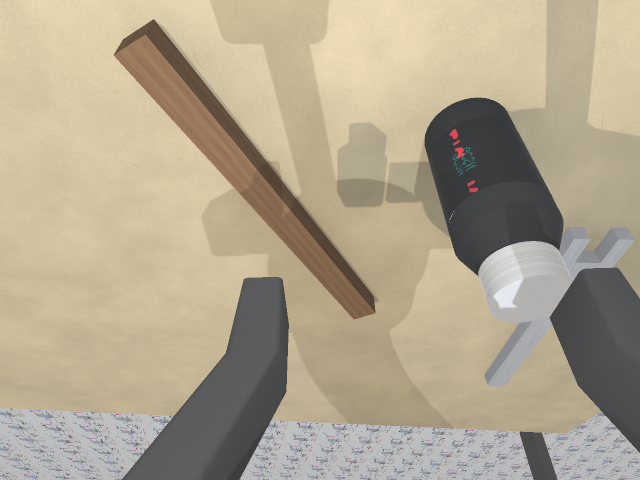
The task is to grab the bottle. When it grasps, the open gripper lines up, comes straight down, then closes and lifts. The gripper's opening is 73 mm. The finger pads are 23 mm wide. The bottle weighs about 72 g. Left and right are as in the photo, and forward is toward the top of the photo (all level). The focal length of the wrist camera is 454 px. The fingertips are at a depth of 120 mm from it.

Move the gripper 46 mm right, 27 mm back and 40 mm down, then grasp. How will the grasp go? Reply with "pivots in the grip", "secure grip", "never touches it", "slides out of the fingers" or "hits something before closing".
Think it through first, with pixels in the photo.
Open fingertips: [420, 252] and [619, 247]
Their height above the table: 72 mm
Way in: clear.
The fingers overlap it by 22 mm from their tips.
Width at the pads: 32 mm
Once gripped, the pads press on it about 25° from head-on.
Weight: about 72 g
Center of mass: [490, 195], 0 mm horizontally from the middle of where it's gripped
The pads can hold that.
Answer: secure grip

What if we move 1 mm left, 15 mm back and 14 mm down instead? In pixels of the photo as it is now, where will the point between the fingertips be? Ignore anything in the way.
[403, 289]

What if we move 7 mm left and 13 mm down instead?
[391, 263]

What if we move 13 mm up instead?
[433, 345]

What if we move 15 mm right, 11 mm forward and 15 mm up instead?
[510, 325]

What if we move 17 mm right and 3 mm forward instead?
[490, 292]

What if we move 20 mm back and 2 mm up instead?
[414, 345]

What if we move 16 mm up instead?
[435, 355]
